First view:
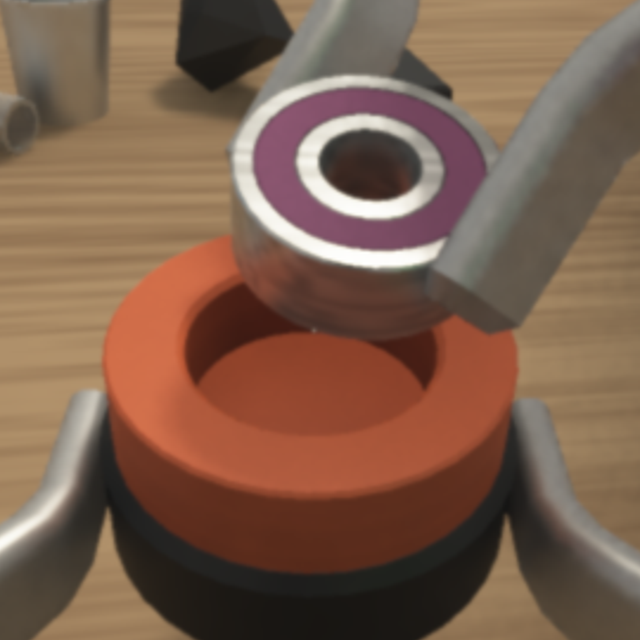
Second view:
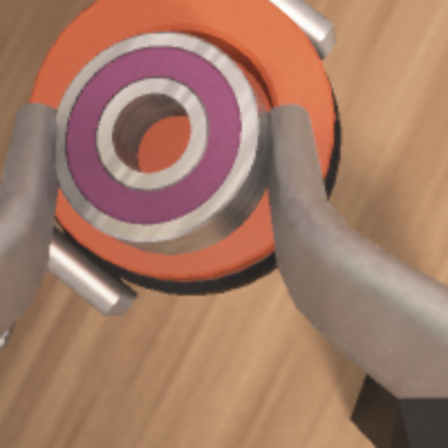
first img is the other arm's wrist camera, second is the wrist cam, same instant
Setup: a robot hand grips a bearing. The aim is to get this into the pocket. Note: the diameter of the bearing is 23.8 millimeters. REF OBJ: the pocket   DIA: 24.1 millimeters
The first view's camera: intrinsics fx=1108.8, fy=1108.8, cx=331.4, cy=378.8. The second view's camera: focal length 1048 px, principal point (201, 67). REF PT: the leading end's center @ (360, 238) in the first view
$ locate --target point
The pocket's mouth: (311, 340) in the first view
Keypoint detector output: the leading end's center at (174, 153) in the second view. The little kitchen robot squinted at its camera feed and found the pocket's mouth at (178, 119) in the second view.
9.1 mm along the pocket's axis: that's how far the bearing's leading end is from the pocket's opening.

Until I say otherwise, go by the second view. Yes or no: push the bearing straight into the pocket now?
No. Tilt the bearing's tail end 10.8° right and 4.9° toward the bottom of the picture, pivoting on its leading end. Shift the bearing 6 mm toward the top of the picture. Then slide it straight in.
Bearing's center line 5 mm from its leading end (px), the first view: (365, 199)
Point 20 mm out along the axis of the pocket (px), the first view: (315, 155)
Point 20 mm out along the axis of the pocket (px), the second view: (161, 83)
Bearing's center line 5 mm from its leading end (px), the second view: (162, 142)
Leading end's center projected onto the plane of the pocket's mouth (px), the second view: (181, 165)
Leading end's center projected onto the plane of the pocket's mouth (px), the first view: (356, 315)
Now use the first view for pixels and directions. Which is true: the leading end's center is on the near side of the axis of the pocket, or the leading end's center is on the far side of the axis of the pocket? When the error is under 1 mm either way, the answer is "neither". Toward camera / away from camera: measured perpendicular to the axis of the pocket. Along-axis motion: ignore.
Far side
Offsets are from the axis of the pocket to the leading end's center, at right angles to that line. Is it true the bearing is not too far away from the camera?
No
